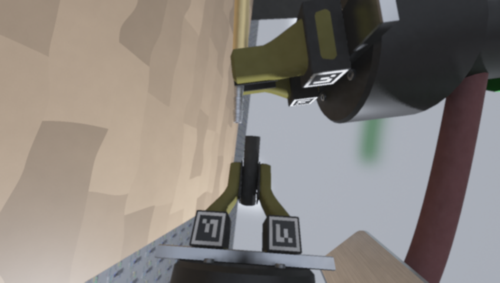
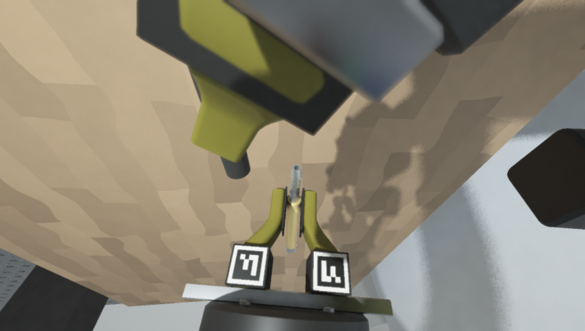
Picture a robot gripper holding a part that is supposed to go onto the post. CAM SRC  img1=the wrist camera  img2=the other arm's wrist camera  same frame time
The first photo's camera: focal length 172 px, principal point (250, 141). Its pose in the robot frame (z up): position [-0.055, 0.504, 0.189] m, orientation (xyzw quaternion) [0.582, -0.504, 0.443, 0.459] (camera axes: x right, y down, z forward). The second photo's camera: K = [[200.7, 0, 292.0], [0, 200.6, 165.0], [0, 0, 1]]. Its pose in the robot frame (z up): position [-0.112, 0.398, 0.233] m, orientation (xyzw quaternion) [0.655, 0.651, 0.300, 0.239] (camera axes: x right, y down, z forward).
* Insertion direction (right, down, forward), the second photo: [-0.03, 0.66, 0.75]
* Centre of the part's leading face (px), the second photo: (238, 170)
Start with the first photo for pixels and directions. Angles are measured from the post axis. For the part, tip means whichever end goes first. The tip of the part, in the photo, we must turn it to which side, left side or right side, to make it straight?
left
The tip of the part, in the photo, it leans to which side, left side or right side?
right
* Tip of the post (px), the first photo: (237, 122)
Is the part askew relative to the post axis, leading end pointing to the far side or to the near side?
Near side
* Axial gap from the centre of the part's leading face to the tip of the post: 5 mm
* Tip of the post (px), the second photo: (296, 167)
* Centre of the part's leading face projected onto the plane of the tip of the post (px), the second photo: (240, 177)
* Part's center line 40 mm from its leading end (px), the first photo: (248, 190)
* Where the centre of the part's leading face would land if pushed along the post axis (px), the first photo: (253, 129)
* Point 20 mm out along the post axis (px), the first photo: (236, 156)
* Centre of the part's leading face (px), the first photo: (252, 136)
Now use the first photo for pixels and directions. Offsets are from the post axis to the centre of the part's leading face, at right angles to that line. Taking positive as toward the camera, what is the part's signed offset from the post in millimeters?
-26 mm
